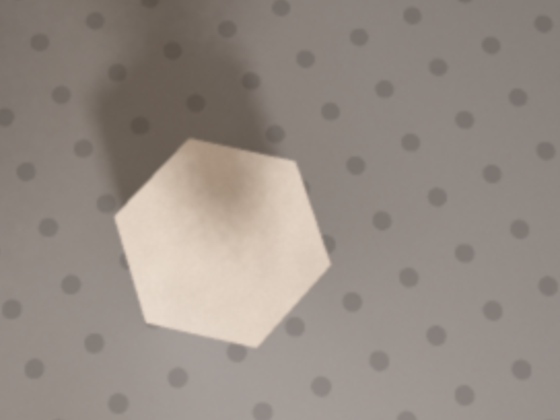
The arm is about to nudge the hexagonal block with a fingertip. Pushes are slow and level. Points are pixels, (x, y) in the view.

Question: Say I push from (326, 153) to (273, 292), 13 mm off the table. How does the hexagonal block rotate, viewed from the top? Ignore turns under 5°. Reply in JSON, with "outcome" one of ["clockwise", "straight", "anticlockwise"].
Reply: {"outcome": "clockwise"}
